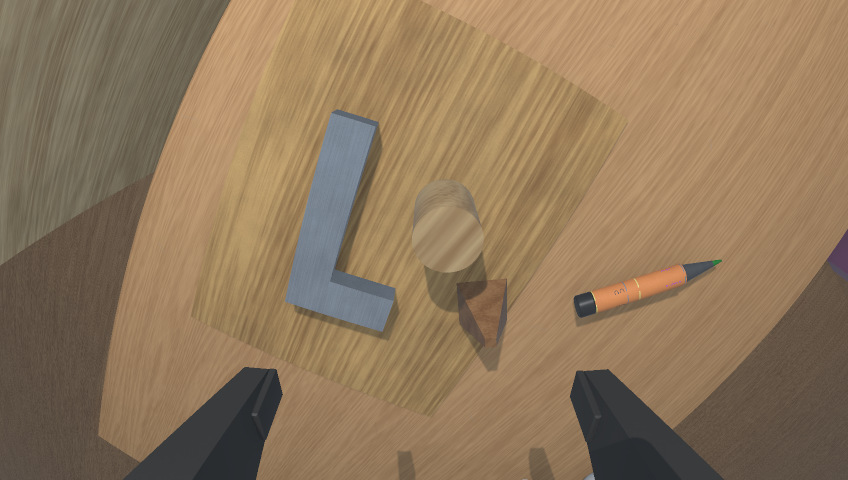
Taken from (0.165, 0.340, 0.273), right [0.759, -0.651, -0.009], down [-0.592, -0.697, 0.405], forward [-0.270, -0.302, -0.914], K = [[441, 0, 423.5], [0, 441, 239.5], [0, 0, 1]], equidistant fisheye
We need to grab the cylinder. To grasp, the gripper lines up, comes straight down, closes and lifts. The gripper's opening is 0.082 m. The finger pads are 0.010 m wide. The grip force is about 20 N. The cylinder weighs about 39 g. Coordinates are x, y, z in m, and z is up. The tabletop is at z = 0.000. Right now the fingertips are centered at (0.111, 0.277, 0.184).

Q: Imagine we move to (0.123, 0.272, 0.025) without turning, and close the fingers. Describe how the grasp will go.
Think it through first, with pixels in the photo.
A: Open fingertips: (379, 192) and (516, 193)
Their height above the table: 0.025 m
Way in: clear.
The fingers overlap it by 0.029 m from their tips.
Width at the pads: 0.032 m
Once gripped, the pads press on it about 25° from head-on.
Weight: about 39 g
Center of mass: (446, 222), 0.017 m horizontally from the middle of where it's gripped
The pads can hold that.
Answer: It's held firmly, and lifts cleanly.
